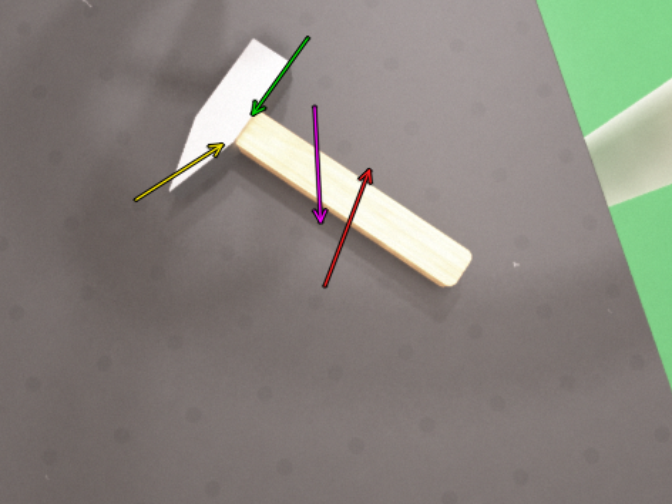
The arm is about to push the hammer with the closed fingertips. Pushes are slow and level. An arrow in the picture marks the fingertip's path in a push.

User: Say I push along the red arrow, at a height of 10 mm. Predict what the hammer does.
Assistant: It slides, and turns counterclockwise by about 25° (seen from above).
